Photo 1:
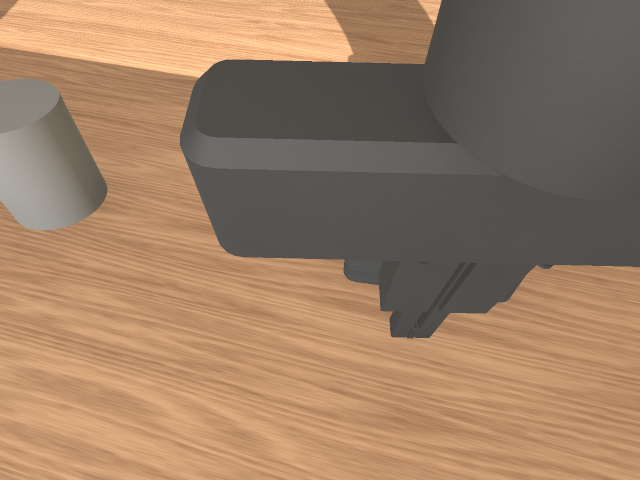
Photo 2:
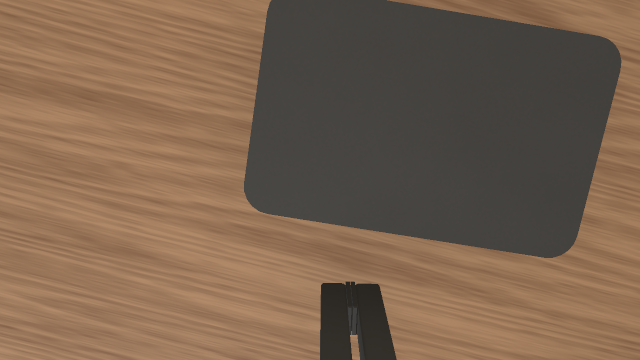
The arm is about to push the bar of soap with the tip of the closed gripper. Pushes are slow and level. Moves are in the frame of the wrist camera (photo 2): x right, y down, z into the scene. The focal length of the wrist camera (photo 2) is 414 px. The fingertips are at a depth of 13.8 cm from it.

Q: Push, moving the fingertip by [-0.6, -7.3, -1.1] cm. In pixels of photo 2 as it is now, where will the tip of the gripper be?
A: [333, 67]

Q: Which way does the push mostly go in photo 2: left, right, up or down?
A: up

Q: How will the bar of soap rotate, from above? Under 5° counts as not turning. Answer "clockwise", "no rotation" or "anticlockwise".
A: clockwise
